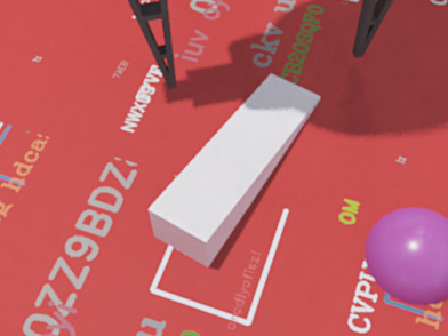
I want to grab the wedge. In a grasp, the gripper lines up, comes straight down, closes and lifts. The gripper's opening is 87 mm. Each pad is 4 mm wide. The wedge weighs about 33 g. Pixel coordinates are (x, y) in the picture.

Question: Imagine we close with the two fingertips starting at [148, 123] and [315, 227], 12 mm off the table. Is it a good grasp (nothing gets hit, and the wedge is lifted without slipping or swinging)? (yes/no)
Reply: yes
